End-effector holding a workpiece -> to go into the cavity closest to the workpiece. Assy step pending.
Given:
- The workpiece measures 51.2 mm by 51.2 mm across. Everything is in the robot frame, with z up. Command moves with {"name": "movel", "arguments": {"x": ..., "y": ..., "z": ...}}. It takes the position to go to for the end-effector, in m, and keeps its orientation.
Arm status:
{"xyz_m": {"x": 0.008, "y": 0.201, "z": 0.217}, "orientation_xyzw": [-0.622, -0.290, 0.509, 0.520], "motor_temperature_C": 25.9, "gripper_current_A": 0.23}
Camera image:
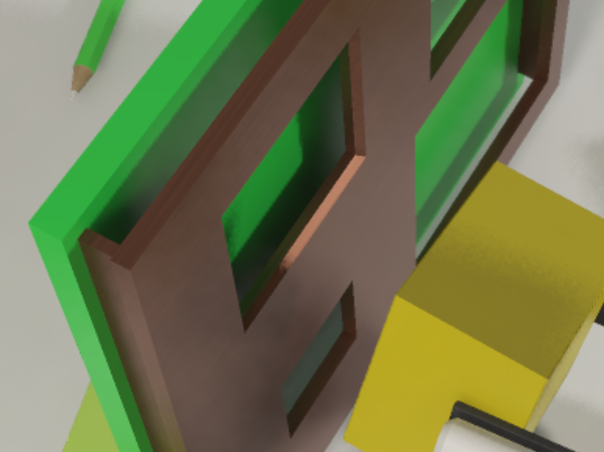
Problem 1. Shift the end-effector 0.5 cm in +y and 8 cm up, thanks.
{"name": "movel", "arguments": {"x": 0.008, "y": 0.206, "z": 0.297}}
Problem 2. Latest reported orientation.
[-0.622, -0.290, 0.509, 0.520]
